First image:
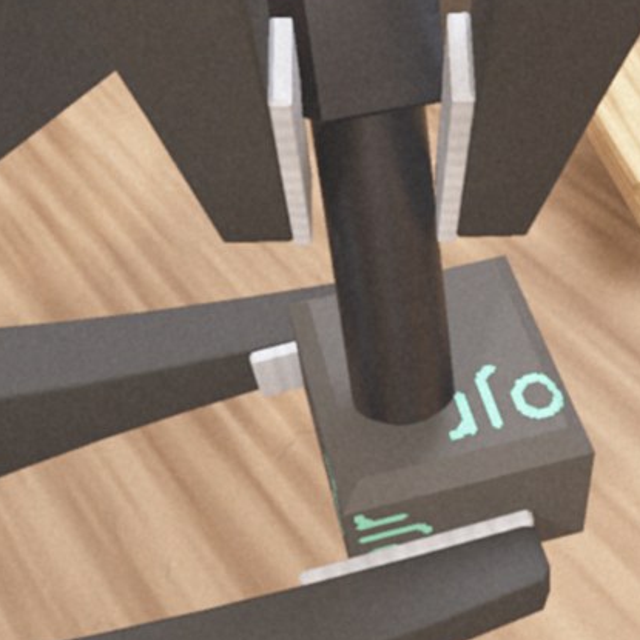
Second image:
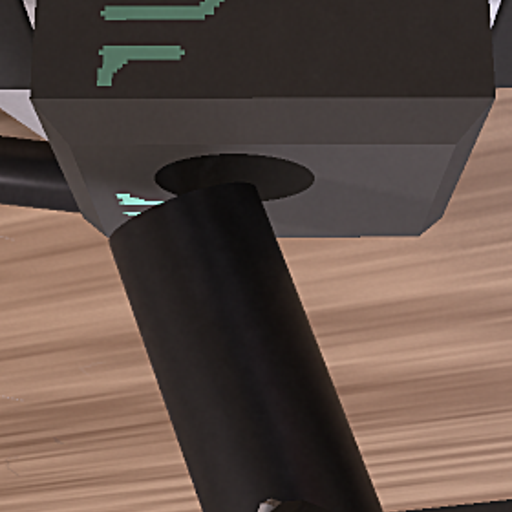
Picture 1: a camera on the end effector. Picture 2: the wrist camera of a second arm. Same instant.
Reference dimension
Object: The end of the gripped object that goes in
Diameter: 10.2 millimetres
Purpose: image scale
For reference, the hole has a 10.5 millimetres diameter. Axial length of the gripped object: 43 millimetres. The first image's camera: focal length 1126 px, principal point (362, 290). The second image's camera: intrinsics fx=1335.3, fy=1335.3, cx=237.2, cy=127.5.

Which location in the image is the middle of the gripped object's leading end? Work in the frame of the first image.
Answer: (403, 393)

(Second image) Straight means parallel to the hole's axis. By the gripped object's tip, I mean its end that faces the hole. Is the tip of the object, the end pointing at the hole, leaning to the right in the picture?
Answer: No

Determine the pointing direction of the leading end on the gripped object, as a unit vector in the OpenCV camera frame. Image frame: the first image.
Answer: [0.12, 0.88, 0.47]

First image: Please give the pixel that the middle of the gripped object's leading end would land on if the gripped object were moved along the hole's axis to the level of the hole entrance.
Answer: (404, 409)

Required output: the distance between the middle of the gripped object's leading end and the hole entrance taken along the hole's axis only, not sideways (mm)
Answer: 3 mm

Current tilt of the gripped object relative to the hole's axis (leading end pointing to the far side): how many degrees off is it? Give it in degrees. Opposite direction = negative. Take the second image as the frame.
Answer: -1.0

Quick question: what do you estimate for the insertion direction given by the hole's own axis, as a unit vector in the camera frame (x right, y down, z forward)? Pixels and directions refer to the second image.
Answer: [0.00, -0.94, 0.34]

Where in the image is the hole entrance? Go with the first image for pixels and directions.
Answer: (401, 382)

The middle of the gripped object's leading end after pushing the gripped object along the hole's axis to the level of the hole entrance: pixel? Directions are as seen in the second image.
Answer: (184, 177)

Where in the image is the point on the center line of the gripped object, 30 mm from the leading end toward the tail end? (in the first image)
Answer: (366, 104)

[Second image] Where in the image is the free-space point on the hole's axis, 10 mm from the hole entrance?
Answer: (233, 330)

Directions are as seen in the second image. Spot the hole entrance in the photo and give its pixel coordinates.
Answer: (234, 179)

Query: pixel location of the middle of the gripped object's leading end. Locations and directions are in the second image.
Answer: (183, 216)

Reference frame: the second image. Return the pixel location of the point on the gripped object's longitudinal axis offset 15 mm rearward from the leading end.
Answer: (265, 438)

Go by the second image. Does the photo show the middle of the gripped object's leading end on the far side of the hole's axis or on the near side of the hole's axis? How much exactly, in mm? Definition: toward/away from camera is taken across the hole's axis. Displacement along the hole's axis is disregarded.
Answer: 0 mm
